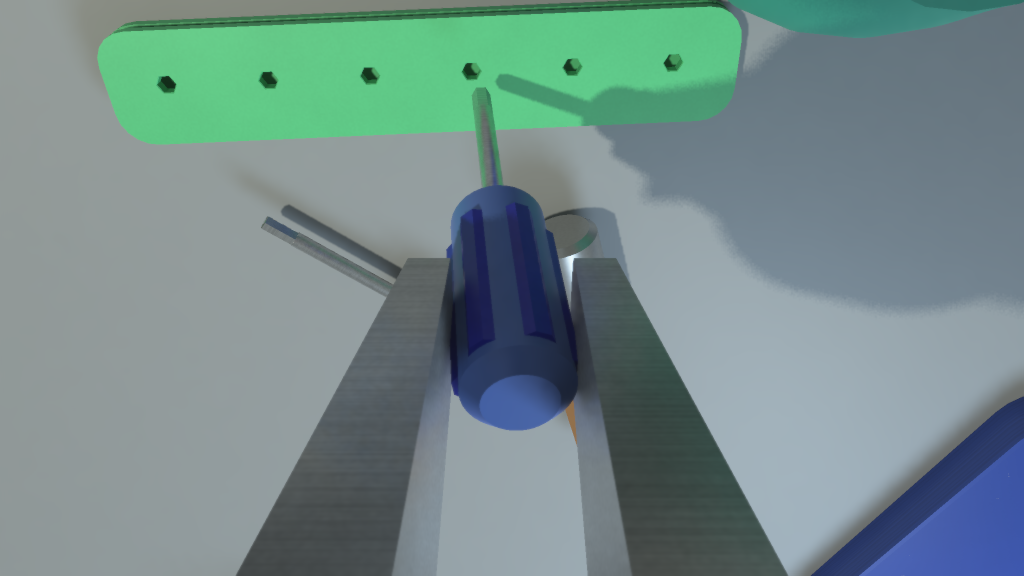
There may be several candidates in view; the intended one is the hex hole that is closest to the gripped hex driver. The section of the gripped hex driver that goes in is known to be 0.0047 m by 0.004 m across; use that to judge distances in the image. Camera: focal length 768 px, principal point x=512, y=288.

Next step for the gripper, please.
Swing the gripped hex driver's tail end 3° left and 4° towards the camera, pivoting on its tip. Shift the gripped hex driver 2.5 mm left and 1.2 mm towards the camera. Then slide it straight in.
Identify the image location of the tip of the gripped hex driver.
x=480, y=94
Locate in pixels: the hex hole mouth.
x=471, y=71
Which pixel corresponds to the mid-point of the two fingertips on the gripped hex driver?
x=511, y=299
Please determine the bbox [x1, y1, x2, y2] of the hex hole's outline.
[462, 63, 480, 79]
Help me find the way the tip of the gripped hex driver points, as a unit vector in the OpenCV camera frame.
[-0.09, -0.63, 0.77]
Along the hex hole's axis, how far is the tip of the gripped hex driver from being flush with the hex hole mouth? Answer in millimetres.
12.9 mm
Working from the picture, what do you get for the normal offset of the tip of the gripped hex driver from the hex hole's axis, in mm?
2.7
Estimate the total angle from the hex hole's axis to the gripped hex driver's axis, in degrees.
5
